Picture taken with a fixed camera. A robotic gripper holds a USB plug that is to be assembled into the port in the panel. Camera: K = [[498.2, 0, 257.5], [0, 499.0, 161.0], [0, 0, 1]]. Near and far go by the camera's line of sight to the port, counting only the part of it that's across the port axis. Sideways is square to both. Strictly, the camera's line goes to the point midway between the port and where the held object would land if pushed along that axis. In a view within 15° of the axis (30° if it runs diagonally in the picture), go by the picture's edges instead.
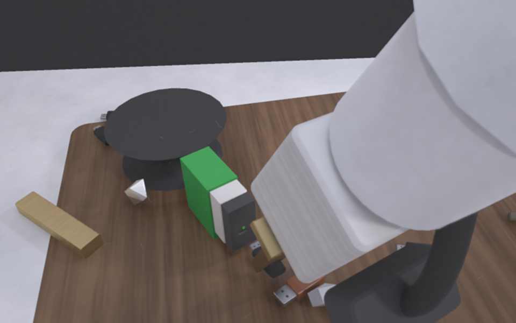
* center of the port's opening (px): (243, 231)
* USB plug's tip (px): (254, 243)
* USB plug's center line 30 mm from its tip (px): (276, 270)
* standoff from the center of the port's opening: 10 mm
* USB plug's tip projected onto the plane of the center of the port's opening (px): (246, 235)
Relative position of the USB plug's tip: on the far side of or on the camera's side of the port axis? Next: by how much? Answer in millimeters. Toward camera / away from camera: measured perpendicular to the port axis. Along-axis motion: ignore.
far side, 6 mm
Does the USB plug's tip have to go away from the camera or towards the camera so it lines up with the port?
towards
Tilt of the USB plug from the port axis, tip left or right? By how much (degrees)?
0°
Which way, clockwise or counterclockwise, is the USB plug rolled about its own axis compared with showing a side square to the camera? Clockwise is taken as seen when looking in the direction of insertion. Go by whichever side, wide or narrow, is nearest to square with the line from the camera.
clockwise
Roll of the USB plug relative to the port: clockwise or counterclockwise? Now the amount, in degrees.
Unclear from this view: probably between 9° clockwise and 28° counterclockwise. A closer look or another angle would help.
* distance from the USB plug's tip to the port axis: 6 mm
